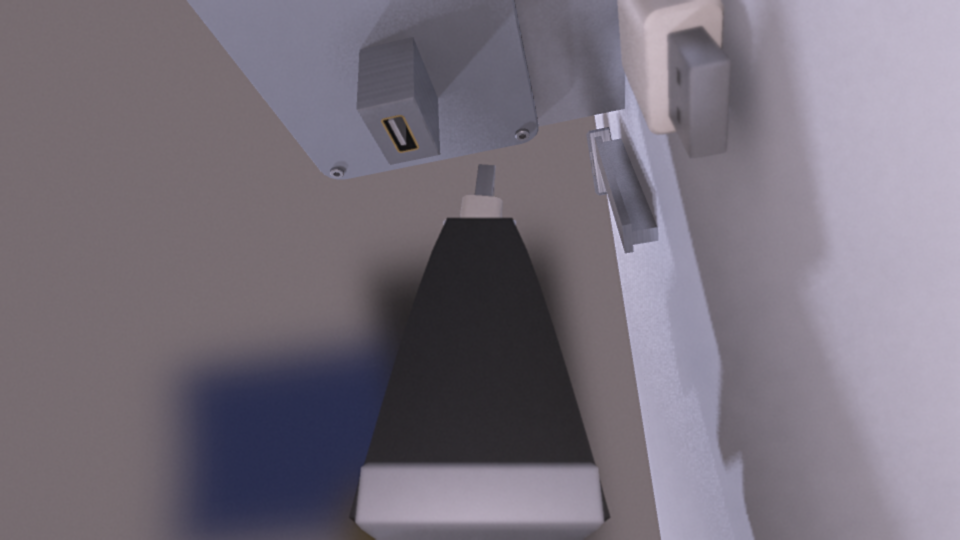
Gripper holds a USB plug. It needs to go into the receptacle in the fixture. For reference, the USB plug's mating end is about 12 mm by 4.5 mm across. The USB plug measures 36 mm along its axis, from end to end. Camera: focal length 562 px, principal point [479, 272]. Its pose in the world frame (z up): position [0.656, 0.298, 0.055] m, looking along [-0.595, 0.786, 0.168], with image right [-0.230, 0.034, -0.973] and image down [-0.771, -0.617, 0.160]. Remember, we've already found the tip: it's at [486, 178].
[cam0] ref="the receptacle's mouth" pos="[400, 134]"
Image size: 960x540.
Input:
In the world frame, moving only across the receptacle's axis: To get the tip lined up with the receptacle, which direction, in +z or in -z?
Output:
+z
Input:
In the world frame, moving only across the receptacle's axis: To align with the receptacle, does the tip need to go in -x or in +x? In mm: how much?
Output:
+x, 13 mm
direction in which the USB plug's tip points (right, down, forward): [0.10, -0.86, 0.50]
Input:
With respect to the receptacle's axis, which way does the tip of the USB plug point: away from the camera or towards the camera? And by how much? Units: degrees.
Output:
away, 1.8°
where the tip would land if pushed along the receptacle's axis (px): [484, 153]
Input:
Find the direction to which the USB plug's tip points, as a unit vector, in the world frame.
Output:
[0.35, 0.93, -0.15]
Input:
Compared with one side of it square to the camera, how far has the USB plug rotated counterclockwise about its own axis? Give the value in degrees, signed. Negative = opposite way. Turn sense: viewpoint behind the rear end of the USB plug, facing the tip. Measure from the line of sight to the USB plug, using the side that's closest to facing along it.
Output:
+3.8
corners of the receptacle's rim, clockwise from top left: [382, 120], [401, 115], [418, 148], [399, 151]
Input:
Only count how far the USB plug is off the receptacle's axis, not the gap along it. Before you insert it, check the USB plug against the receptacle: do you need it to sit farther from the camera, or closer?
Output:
Closer
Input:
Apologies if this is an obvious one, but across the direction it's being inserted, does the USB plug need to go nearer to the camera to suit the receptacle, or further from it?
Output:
nearer
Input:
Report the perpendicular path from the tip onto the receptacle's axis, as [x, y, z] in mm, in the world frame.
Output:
[12.7, -5.8, 19.2]
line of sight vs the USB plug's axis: 50.8°
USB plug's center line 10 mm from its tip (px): [483, 209]
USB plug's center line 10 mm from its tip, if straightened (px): [489, 209]
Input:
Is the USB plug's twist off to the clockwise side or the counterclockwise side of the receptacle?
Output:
clockwise
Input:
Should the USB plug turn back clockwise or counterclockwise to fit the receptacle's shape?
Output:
counterclockwise
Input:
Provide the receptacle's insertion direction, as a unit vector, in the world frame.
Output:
[0.42, 0.91, 0.00]
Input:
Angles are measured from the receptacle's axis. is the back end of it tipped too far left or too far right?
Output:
left
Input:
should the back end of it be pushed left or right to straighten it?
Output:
right
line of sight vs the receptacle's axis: 48.3°
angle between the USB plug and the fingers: 5.8°
